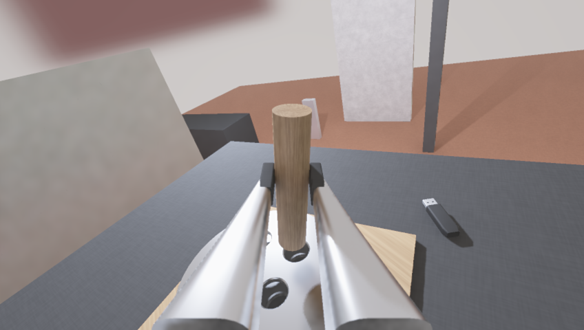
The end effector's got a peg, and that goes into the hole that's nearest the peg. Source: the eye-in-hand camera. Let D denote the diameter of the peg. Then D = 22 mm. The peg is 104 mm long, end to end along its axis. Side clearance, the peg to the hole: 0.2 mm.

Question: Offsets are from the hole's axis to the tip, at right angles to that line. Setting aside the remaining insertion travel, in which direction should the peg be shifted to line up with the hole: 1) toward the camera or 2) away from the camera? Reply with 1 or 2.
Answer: 2
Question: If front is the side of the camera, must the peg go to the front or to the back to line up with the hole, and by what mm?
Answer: To the back, 7.1 mm.
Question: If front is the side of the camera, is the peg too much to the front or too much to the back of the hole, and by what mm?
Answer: Too much to the front, 7.1 mm.
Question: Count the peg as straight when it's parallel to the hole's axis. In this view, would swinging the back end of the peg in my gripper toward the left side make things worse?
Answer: No
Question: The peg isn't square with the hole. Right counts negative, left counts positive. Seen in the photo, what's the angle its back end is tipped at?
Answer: -12°
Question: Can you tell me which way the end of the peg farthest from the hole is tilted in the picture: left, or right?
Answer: Right
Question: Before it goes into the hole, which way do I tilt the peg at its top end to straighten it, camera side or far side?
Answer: Far side
